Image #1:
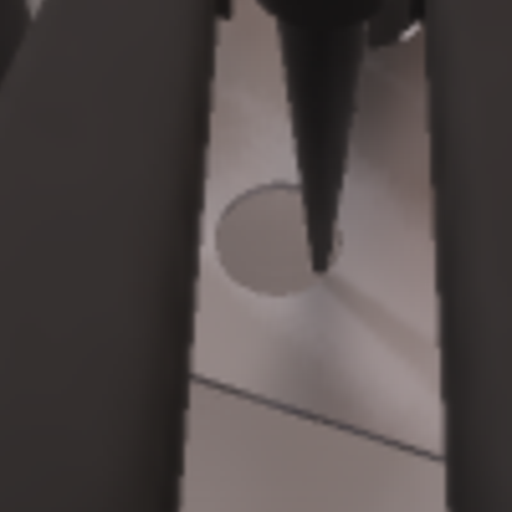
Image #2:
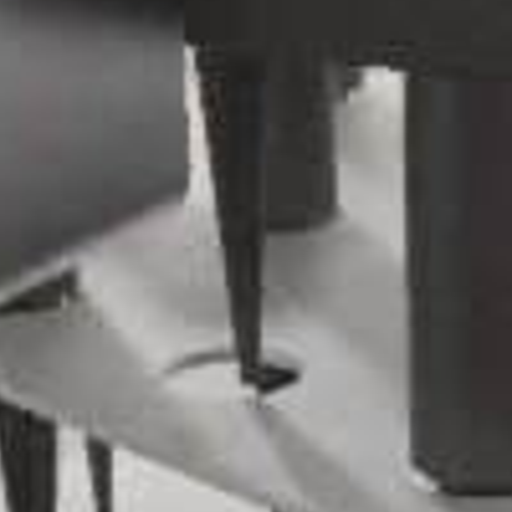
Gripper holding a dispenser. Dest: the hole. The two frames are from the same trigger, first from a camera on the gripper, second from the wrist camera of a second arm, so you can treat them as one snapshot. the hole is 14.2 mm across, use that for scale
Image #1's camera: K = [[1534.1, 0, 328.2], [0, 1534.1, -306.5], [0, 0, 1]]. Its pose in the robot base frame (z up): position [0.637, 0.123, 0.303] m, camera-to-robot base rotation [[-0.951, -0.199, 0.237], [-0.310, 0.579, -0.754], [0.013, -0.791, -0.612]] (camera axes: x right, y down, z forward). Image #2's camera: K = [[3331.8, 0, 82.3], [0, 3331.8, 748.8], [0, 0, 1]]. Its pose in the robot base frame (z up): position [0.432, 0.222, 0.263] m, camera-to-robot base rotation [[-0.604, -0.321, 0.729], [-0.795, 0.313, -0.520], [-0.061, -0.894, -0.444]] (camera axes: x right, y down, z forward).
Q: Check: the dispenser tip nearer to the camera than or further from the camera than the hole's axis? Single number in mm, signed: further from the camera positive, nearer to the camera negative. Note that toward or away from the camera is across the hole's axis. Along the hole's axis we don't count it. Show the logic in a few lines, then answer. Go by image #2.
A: Image #2: lower end at [249, 382], hole at [232, 372]
Image #1: lower end at [320, 266], hole at [278, 237]
Let g be the gap along the axis, d the offset away from image #2's camera, and s the offset to the right in image #2
s ≈ 1.6 mm
In image #2 it looks -1.1 mm out along the axis: 0.94 g + 0.34 d = -1.1
In image #1 it looks -3.1 mm out along the axis: 0.54 g + 0.72 d + 0.43 s = -3.1
Solving: g = 1.0 mm, d = -6.0 mm
Answer: -6.0
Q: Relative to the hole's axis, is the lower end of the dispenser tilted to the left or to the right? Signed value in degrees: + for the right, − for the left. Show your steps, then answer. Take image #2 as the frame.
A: Lower end at [249, 382]
30 mm back along its center line: [232, 73]
If it were straight, that would be at [236, 72]
The difference has a component of 4.0 px to the left
At about 10.99 px/mm, that's 4.0 / 10.99 = 0.4 mm
Its back end leans asin(0.4 / 30) = 1° that way, so its lower end points to the right
Answer: 1
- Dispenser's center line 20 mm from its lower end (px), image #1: [321, 157]
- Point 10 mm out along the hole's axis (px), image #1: [278, 184]
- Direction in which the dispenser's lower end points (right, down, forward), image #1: [-0.01, 0.78, 0.62]
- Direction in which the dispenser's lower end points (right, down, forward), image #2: [0.07, 0.89, 0.45]
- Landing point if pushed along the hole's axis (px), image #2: [250, 393]
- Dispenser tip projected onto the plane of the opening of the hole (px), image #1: [320, 272]
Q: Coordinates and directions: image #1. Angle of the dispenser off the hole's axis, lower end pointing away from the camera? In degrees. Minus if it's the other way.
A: 1
